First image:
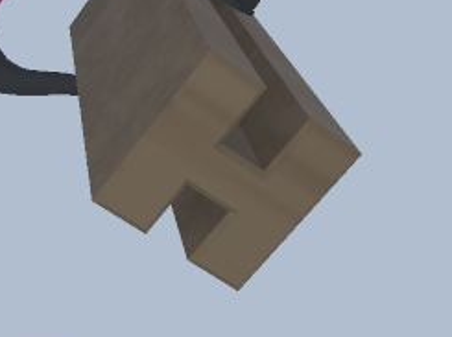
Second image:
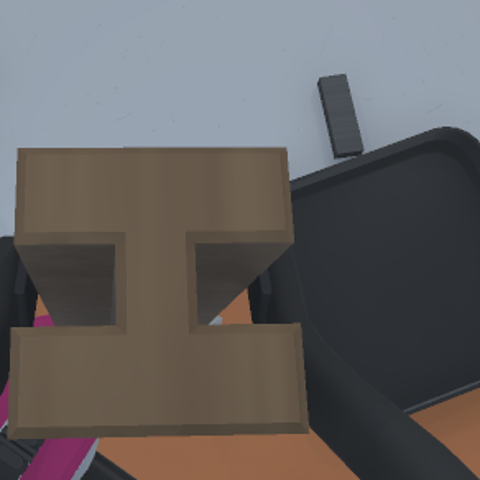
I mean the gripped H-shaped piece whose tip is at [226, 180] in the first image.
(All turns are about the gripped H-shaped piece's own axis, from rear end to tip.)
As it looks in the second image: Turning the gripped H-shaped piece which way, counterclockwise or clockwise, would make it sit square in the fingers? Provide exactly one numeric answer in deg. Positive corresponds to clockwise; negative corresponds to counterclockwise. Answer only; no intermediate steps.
1

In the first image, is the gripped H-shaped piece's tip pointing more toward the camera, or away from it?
Toward

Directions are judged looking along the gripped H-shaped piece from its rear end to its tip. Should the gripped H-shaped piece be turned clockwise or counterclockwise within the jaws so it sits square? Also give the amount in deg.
1° clockwise
